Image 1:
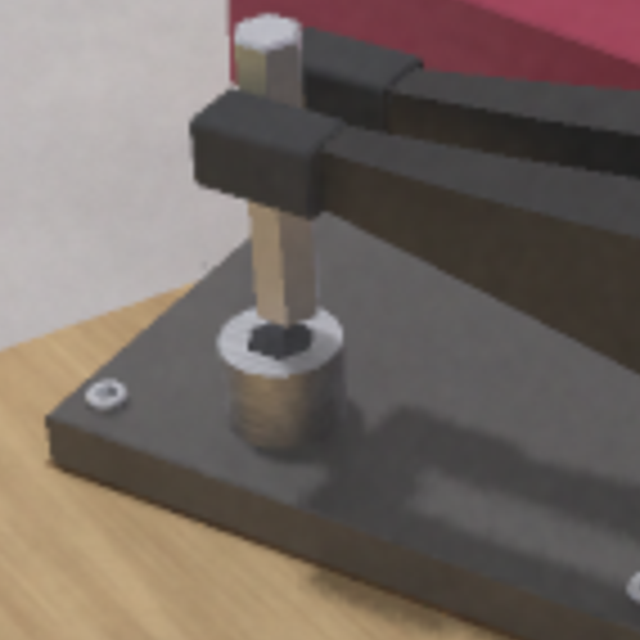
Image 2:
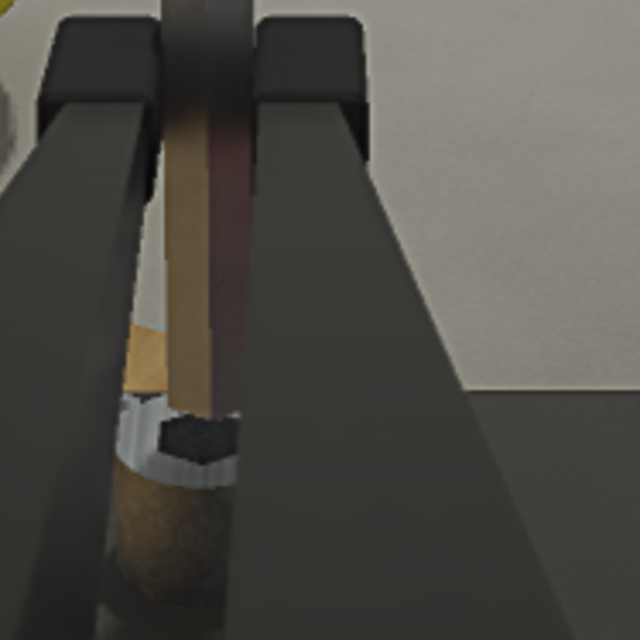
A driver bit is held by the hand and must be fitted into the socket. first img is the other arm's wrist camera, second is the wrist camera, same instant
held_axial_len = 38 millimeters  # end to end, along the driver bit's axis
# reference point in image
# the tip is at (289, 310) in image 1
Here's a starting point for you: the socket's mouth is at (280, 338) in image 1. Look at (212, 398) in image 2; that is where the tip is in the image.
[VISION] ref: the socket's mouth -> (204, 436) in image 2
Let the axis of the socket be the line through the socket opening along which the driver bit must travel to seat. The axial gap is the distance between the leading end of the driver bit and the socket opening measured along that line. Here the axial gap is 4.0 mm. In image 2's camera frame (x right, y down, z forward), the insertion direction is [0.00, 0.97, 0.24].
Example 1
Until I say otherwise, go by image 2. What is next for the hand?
Move the driver bit 0.7 mm to the left and 1.1 mm away from the viewer. Then guide it straight in.
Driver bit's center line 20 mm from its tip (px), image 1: (277, 165)
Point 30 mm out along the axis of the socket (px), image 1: (262, 121)
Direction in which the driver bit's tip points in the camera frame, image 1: [0.06, 0.82, 0.57]
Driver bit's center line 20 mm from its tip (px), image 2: (210, 169)
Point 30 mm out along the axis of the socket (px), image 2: (200, 92)
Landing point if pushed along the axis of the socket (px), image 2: (213, 443)
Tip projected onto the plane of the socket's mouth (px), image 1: (291, 338)
